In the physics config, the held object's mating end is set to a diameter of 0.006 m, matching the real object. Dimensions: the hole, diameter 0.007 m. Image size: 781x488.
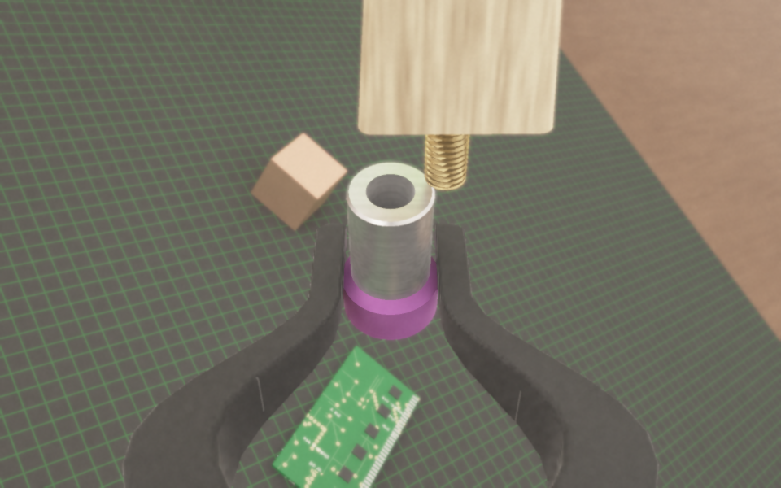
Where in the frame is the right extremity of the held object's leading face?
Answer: (465, 178)
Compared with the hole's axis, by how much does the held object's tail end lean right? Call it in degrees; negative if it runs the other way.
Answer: -1
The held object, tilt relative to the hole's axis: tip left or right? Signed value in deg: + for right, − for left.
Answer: 1
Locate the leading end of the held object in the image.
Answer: (445, 177)
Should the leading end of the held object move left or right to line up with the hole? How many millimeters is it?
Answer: left, 7.6 mm
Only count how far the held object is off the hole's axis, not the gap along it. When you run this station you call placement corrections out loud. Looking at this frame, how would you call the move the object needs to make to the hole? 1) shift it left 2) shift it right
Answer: 1
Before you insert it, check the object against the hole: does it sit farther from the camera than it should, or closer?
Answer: Farther
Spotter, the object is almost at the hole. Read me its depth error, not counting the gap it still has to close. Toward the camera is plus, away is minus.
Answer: -1.7 mm
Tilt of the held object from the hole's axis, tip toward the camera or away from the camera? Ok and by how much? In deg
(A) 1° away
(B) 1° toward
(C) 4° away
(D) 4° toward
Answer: D
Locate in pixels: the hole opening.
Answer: (390, 191)
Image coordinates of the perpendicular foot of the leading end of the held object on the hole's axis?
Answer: (390, 184)
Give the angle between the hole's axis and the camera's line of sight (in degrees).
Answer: 45°
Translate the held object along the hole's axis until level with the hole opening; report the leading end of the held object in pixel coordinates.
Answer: (444, 184)
